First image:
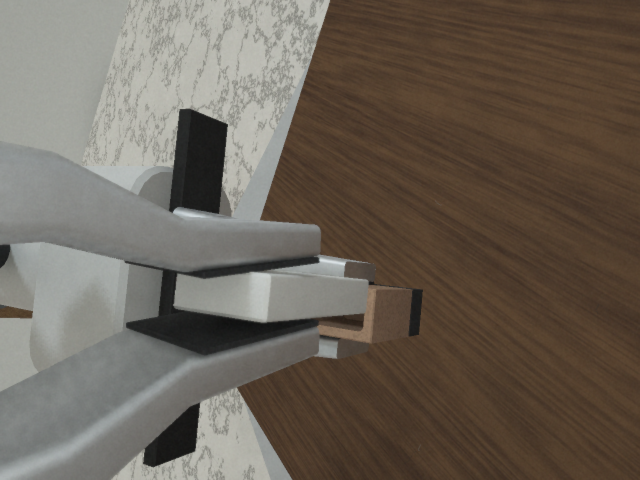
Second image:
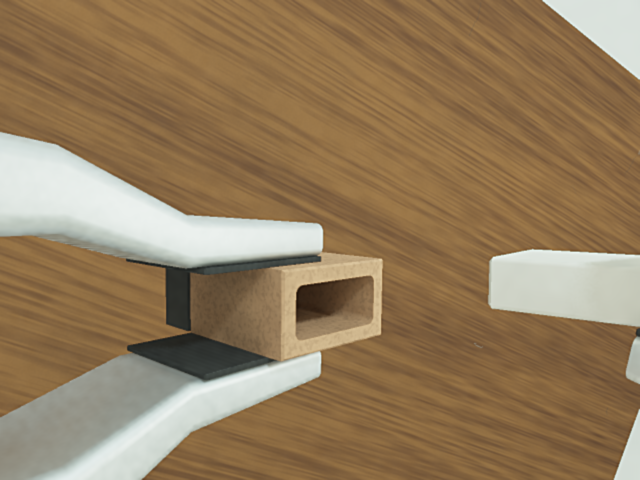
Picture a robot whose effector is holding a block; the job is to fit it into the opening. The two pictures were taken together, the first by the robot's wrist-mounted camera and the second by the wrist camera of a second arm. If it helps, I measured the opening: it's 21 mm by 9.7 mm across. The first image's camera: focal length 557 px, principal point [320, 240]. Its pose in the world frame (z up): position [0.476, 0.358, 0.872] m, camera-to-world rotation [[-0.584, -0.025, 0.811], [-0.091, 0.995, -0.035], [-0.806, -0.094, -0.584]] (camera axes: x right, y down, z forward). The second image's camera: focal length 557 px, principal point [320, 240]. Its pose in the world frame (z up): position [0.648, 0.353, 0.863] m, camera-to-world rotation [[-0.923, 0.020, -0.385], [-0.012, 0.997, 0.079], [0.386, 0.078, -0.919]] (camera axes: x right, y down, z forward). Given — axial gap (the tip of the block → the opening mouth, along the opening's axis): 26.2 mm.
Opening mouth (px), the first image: [332, 310]
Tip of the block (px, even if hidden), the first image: [331, 292]
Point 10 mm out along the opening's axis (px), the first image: [314, 311]
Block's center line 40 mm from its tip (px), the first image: [238, 292]
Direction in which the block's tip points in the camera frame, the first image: [0.43, 0.09, 0.90]
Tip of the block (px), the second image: [510, 276]
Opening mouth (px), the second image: [337, 306]
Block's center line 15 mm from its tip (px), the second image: [609, 285]
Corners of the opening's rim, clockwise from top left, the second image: [295, 285], [374, 274], [373, 323], [295, 342]
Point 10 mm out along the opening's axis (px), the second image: [380, 314]
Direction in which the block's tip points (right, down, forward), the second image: [-0.78, -0.04, 0.63]
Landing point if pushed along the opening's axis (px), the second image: [385, 262]
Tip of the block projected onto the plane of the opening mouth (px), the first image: [377, 292]
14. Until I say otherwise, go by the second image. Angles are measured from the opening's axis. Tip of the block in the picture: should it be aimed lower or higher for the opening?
higher
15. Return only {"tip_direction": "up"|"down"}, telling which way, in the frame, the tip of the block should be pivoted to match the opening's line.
{"tip_direction": "up"}
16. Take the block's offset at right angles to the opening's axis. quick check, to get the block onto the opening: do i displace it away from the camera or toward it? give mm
toward the camera, 12.3 mm
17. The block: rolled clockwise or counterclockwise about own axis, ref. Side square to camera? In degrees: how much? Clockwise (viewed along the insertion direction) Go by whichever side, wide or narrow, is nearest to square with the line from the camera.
Counterclockwise, 8 degrees
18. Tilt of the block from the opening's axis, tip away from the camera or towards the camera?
Towards
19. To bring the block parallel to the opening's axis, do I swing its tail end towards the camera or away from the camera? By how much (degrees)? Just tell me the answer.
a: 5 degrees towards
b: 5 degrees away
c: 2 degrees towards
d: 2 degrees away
a
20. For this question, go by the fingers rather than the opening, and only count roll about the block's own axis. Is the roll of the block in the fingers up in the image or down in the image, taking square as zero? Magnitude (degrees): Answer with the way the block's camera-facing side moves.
Up, 1 degree
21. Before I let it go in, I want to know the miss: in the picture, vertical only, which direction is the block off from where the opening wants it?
Up
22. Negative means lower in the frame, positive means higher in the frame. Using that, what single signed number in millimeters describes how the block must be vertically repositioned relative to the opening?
-9.6 mm
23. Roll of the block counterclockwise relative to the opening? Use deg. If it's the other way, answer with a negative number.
0
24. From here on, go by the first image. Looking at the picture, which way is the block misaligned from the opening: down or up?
Up
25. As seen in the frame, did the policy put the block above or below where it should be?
Above
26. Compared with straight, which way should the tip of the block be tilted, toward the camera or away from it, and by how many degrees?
Toward the camera, 6°
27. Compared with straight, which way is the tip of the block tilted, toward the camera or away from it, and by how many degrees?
Away from the camera, 6°
